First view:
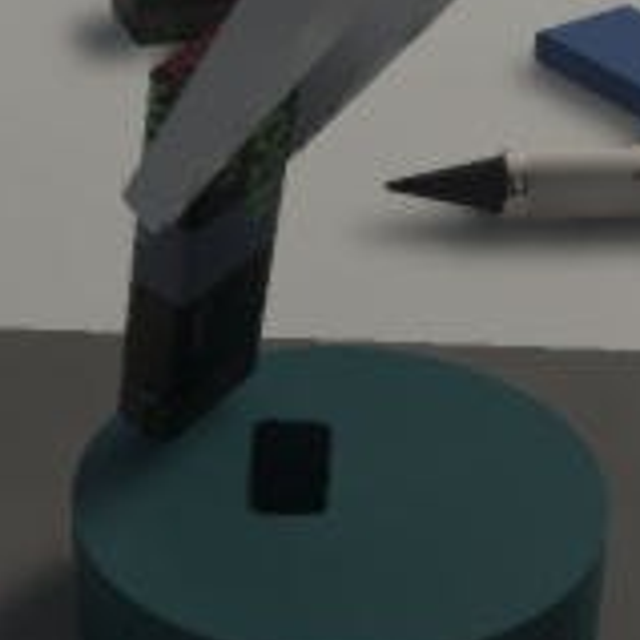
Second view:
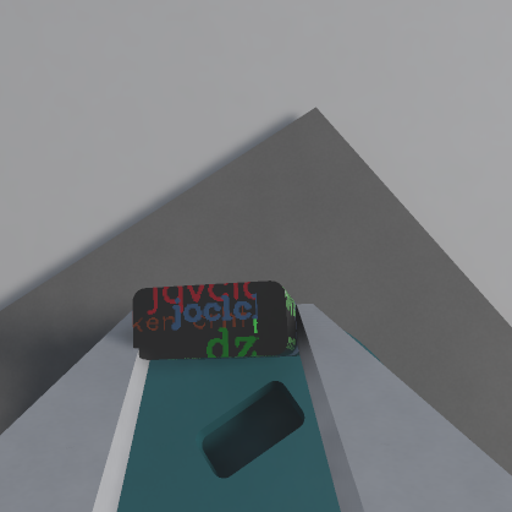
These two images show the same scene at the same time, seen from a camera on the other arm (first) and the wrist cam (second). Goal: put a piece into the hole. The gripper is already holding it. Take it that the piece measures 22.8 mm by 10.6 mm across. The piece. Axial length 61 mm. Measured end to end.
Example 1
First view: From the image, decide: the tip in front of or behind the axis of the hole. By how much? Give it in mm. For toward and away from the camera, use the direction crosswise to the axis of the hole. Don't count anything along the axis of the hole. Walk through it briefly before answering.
Tip at (187, 388), hole at (289, 466)
Gap along the axis ≈ 4.3 mm
Pushed straight in, it lands at (188, 412)
Its miss has a component of 53.7 px away from the viewer
Scale that way ≈ 3.82 px/mm
Offset = 53.7 / 3.82 = 14.1 mm
Final answer: 14.1 mm behind
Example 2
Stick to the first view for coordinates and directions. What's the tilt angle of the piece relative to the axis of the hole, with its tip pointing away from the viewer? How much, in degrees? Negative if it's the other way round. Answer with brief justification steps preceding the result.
If it were straight, the piece would be seen about 57° from end-on
It's seen about 46° from end-on
Its top leans 57 - 46 = 11° toward the viewer, so its tip points away from the viewer
Final answer: 11
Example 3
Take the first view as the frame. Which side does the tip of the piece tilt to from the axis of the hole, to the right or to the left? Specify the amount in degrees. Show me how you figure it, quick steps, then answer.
Tip at (187, 388)
30 mm back along its center line: (206, 235)
If it were straight, that would be at (184, 212)
The difference has a component of 22.5 px to the right
At about 7.08 px/mm, that's 22.5 / 7.08 = 3.2 mm
Its top leans asin(3.2 / 30) = 6° that way, so its tip points to the left
Final answer: 6° left
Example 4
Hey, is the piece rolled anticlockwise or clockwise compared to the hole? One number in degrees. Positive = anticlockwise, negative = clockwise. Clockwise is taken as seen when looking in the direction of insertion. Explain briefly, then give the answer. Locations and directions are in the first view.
Across its tip, its midline runs from (160, 372) to (215, 406)
Matched to the hole, that would run from (152, 384) to (222, 393)
So it's rolled about 33° clockwise
Final answer: -33
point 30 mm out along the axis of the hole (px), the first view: (291, 288)
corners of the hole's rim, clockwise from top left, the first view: (254, 418), (333, 421), (326, 516), (242, 513)
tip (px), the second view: (255, 334)
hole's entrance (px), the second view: (250, 428)
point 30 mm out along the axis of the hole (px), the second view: (242, 410)
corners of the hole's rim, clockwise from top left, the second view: (191, 436), (278, 376), (309, 420), (220, 483)
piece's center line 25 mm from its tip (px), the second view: (241, 329)
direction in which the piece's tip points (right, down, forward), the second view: [0.21, 0.19, 0.96]
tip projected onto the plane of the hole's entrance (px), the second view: (256, 338)
